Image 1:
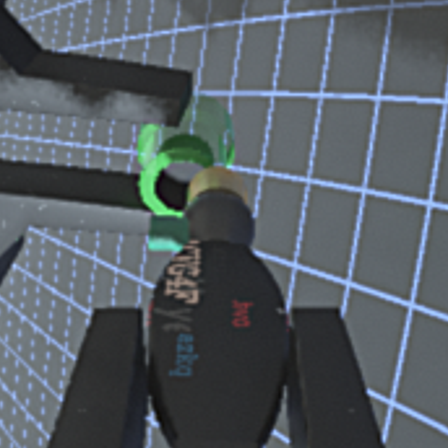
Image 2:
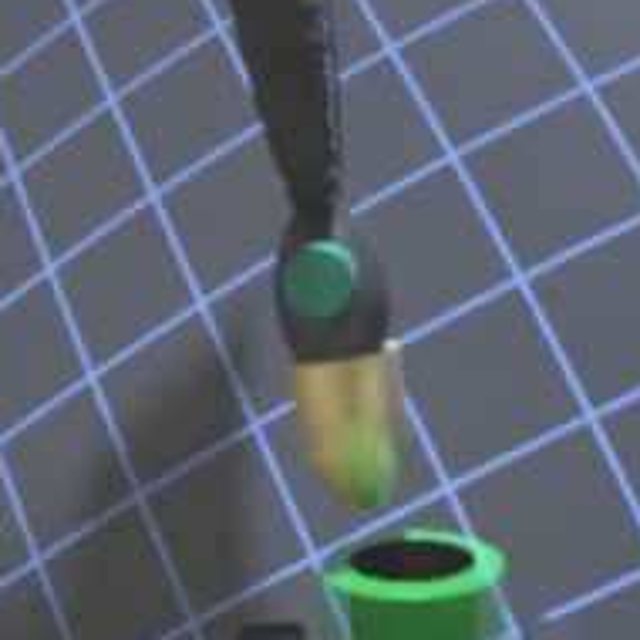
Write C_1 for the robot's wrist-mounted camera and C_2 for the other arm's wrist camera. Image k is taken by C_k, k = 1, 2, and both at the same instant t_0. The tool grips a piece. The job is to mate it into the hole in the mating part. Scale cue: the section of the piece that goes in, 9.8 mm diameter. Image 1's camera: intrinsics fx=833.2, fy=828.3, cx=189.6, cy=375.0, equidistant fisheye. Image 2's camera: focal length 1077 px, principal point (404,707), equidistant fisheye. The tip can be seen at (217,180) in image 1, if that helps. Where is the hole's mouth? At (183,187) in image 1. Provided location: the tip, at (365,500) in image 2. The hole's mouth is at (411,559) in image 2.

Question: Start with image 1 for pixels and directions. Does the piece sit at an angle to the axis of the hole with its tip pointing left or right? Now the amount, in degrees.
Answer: 0 degrees
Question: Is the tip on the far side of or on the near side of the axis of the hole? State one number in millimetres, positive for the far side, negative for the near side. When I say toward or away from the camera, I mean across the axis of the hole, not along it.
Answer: -4
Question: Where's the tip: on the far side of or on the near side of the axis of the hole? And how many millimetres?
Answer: 4 mm to the near side
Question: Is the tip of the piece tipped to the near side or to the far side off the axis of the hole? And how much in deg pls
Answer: 7 degrees to the far side
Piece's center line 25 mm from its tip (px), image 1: (217,247)
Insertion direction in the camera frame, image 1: [0.02, -0.70, 0.72]
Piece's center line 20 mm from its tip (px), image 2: (329,282)
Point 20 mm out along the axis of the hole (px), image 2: (406,329)
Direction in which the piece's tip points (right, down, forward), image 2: [0.14, 0.87, 0.48]
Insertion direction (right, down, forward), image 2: [0.02, 0.88, 0.48]
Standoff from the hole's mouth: 4 mm
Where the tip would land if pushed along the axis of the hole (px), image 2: (366,537)
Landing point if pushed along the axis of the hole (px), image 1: (217,170)
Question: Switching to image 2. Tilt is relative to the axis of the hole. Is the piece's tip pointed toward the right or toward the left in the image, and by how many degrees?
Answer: Toward the right, 7°
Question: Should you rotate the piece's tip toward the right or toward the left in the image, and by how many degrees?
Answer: Toward the left, 7°
